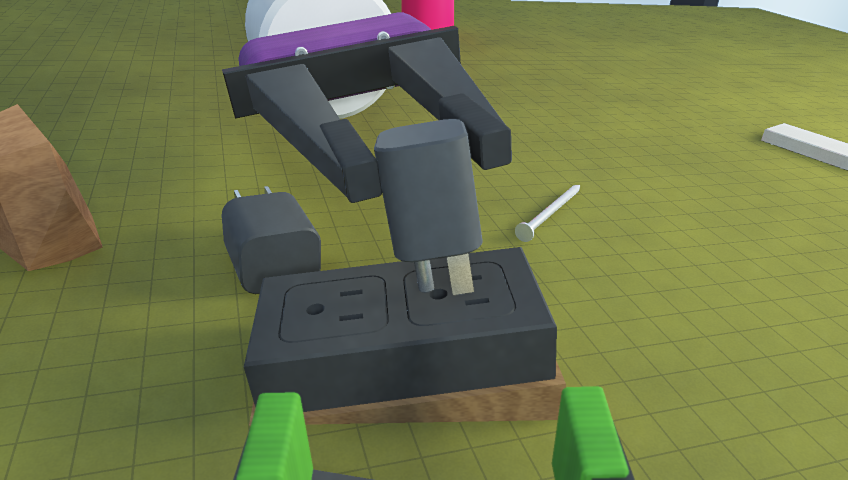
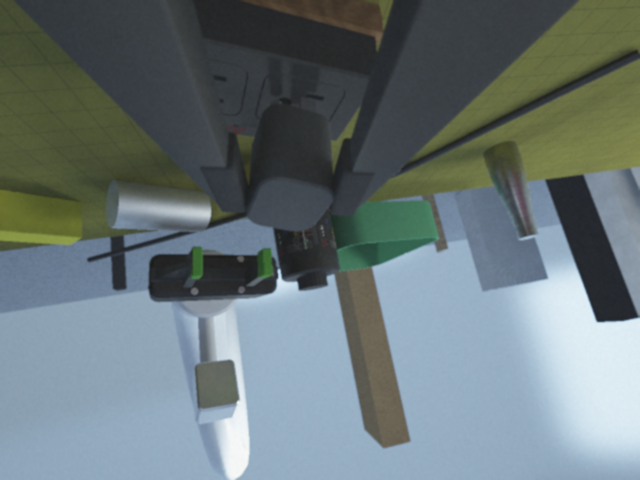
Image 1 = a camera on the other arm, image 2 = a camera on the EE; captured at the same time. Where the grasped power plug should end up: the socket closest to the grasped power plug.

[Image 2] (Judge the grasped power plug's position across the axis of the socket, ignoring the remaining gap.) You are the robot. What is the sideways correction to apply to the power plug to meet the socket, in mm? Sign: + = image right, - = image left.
+3.3 mm

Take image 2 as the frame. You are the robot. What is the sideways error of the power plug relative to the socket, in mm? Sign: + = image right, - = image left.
-3.3 mm

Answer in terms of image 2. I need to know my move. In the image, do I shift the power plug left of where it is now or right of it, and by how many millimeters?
Right of it, 3.3 mm

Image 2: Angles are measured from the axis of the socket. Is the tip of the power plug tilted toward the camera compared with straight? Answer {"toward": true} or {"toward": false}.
{"toward": false}

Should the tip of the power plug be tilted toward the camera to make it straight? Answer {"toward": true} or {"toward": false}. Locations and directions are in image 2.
{"toward": true}

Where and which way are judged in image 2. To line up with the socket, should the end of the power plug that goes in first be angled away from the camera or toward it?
toward

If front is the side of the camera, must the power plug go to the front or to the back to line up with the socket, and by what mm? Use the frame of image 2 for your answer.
To the back, 1.0 mm.

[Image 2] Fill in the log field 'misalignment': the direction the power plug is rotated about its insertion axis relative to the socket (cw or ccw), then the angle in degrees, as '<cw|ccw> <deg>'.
cw 4

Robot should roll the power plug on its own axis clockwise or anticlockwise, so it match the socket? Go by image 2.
anticlockwise
